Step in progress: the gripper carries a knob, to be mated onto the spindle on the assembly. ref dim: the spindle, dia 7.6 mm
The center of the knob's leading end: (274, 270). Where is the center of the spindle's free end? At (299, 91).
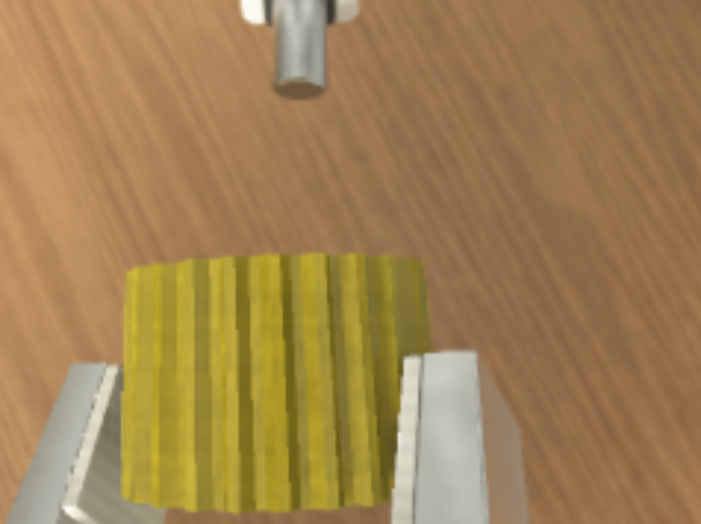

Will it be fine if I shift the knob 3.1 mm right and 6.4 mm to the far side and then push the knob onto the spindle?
Not yet. Swing the knob's back end 3° left and 5° to the near side, pivoting on its leading end. Then make that move, and push it straight on.

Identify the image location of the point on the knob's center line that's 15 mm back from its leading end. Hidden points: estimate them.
(279, 411)

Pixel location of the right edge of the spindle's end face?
(324, 91)

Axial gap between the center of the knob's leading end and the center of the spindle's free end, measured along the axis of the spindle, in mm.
24.7 mm

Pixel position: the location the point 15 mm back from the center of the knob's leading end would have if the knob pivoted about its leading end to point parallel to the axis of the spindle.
(273, 411)

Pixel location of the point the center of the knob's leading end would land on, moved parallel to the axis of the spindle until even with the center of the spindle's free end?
(275, 72)
